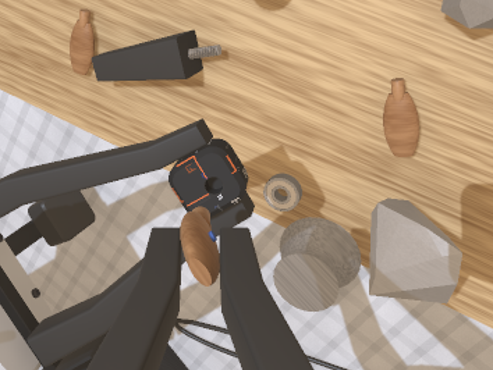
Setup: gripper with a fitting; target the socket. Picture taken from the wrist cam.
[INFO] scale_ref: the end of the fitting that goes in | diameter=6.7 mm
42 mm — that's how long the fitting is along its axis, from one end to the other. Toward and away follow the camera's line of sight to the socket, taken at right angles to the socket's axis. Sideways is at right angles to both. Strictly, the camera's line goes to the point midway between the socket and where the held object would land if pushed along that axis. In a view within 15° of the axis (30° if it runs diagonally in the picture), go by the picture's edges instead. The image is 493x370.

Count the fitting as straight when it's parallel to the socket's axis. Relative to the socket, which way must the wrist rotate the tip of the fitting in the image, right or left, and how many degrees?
Right, 8 degrees
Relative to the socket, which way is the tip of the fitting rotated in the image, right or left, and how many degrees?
Left, 8 degrees
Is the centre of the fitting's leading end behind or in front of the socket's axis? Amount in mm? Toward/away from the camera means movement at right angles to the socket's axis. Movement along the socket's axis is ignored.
behind, 1.6 mm
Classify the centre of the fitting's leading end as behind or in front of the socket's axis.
behind
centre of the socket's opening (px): [213, 186]
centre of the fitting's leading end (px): [200, 215]
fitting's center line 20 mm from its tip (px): [200, 239]
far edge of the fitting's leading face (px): [196, 224]
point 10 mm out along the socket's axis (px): [210, 194]
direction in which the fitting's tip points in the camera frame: [-0.01, -0.23, 0.97]
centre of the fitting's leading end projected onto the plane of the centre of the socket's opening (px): [211, 189]
